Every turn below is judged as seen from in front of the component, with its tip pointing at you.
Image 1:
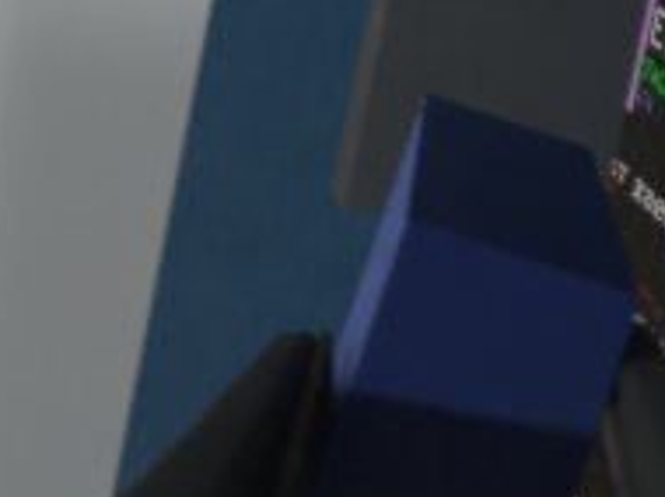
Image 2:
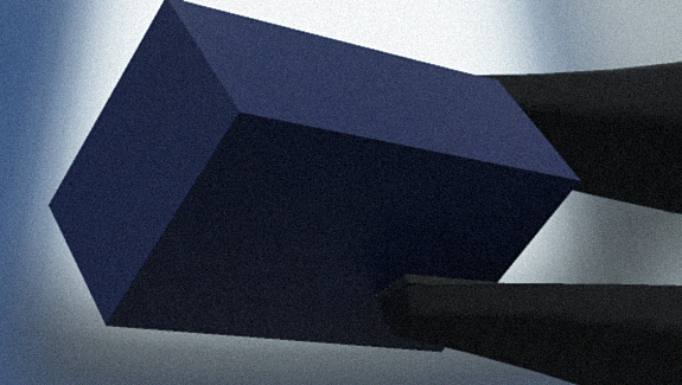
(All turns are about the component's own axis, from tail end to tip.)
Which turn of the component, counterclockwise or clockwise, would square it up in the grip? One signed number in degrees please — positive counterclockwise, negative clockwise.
-20.0

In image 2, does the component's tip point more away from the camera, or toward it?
toward

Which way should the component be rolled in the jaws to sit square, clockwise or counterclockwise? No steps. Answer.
clockwise
